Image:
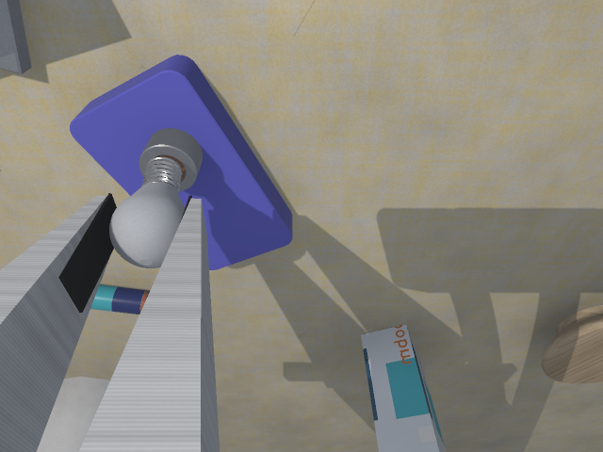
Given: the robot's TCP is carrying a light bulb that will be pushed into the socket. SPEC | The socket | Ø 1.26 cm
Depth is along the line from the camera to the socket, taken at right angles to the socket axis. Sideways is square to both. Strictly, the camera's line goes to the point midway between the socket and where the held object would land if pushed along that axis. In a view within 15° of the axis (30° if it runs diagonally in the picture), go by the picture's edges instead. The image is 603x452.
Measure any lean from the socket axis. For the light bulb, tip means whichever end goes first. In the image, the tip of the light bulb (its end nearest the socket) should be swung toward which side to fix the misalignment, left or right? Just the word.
right

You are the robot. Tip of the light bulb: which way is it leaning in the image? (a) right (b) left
b

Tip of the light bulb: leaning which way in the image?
Left

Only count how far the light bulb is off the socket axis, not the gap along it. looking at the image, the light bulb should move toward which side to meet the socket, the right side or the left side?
the right side

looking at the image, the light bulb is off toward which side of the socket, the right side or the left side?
the left side

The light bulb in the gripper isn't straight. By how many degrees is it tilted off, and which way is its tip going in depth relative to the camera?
8°, tip toward the camera

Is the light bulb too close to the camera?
Yes.

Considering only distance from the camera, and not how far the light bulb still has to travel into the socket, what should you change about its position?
Move it farther from the camera
